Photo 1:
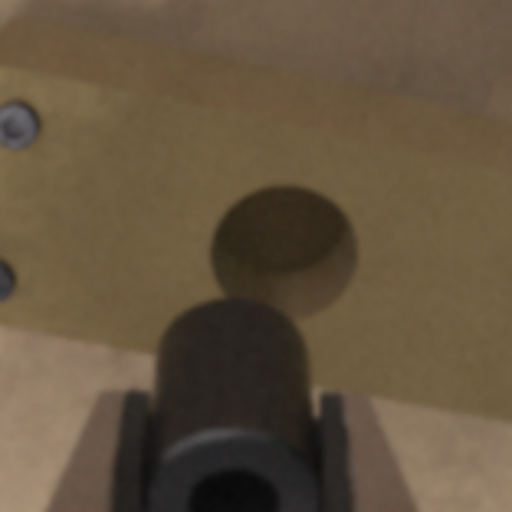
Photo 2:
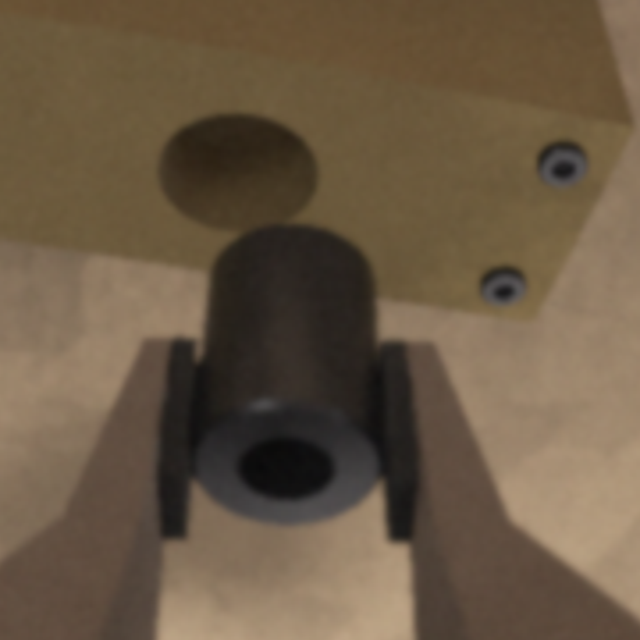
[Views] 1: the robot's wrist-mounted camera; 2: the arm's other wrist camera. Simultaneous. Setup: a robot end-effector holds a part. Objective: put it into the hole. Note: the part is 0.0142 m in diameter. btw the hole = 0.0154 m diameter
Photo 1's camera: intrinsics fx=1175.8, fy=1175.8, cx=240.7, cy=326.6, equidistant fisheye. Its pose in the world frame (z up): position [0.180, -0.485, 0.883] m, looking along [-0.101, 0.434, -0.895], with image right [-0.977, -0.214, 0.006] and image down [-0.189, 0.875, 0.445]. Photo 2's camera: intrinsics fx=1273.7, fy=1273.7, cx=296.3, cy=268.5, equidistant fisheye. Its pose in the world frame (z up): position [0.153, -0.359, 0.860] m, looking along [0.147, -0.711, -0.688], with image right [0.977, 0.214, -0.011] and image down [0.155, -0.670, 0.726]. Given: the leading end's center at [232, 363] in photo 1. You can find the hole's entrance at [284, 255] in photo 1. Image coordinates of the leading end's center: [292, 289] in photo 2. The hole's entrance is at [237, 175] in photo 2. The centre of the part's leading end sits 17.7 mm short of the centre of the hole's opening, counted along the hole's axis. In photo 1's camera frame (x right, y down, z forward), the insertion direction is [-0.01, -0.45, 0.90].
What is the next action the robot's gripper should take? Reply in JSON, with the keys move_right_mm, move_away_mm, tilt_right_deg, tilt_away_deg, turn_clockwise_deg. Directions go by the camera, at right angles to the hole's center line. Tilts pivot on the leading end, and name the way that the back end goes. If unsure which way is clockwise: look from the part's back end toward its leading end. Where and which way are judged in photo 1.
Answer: {"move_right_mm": 5.6, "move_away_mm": -3.0, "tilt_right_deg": 0, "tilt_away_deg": -6, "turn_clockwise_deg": 0}
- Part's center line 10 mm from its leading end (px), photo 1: [232, 429]
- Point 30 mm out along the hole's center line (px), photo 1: [298, 399]
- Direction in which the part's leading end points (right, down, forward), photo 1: [-0.01, -0.53, 0.85]
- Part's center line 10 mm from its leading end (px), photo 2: [289, 374]
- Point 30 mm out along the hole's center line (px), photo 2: [221, 431]
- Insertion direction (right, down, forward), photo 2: [0.01, -0.73, 0.69]
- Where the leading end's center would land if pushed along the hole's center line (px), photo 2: [294, 149]
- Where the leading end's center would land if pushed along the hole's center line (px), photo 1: [232, 284]
